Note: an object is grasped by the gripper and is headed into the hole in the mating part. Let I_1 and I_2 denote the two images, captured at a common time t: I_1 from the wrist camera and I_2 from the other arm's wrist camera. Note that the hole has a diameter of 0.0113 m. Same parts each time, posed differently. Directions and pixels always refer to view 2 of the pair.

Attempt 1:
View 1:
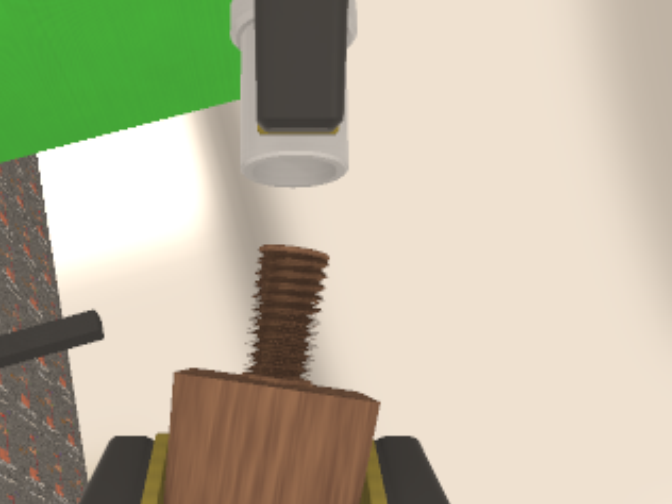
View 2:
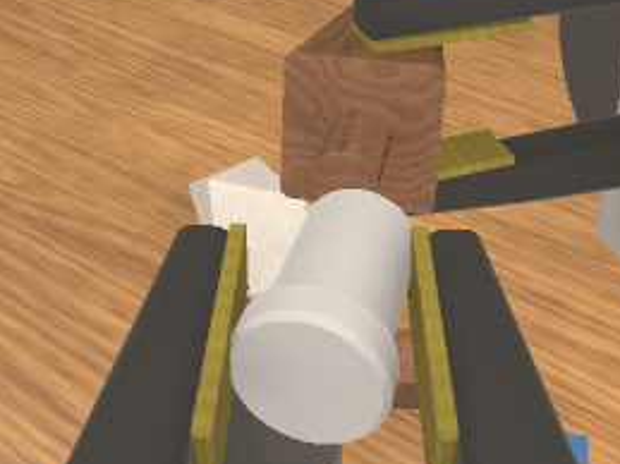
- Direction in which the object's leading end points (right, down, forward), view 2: [-0.16, 0.28, -0.95]

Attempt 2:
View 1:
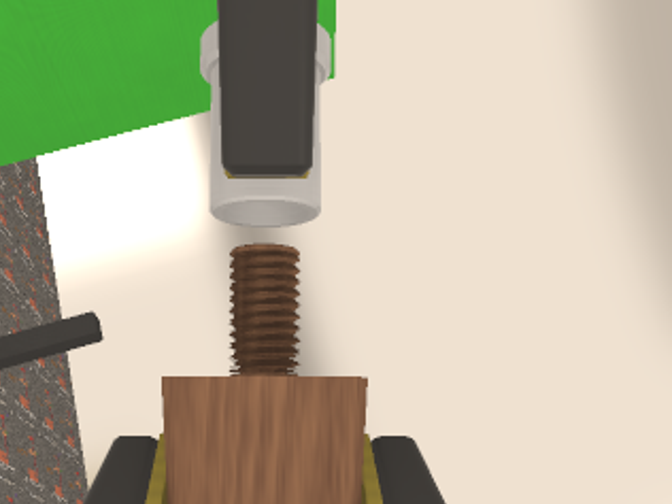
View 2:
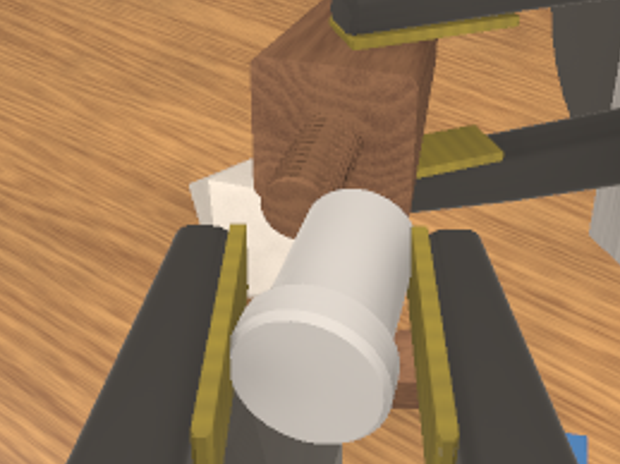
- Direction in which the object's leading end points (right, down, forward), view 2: [-0.25, 0.40, -0.88]
